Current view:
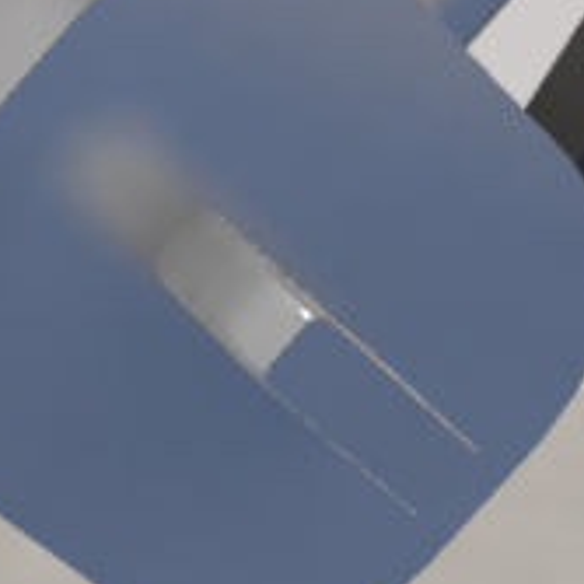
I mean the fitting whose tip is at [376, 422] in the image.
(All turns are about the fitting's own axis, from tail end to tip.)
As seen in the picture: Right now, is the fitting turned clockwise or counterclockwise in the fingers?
clockwise
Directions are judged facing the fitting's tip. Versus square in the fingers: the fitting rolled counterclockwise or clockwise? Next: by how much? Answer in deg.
11 degrees clockwise
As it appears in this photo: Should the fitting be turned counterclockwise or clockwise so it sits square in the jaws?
counterclockwise
